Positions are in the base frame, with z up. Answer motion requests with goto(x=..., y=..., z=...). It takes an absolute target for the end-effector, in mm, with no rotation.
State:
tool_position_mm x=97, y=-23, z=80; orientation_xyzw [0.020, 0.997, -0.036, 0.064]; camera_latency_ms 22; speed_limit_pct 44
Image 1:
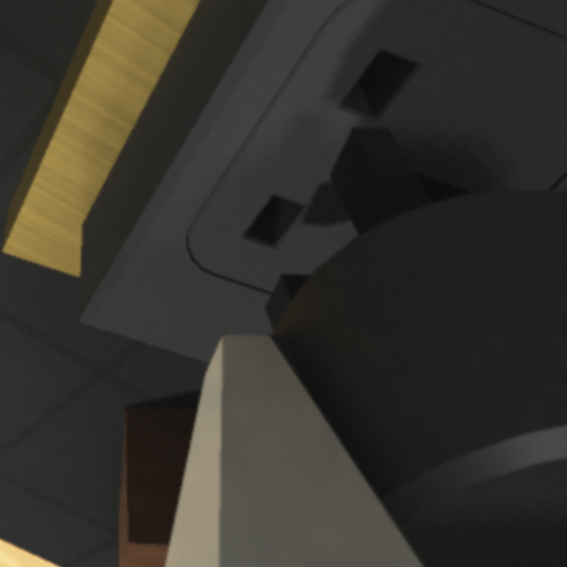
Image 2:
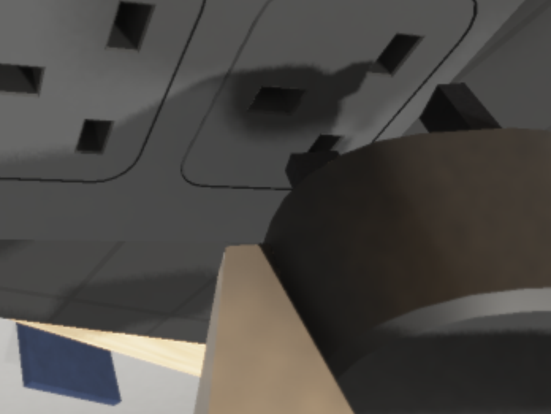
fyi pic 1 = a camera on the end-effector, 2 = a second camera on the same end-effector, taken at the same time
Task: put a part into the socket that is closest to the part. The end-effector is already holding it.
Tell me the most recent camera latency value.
22 ms

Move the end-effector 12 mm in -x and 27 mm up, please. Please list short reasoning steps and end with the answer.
Now at x=97, y=-23, z=80
Move by x=-12, y=0, z=27
x: 97 - 12 = 85
y: -23 + 0 = -23
z: 80 + 27 = 107
=> goto(x=85, y=-23, z=107)

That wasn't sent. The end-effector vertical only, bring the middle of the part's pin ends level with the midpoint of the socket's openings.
goto(x=97, y=-23, z=67)
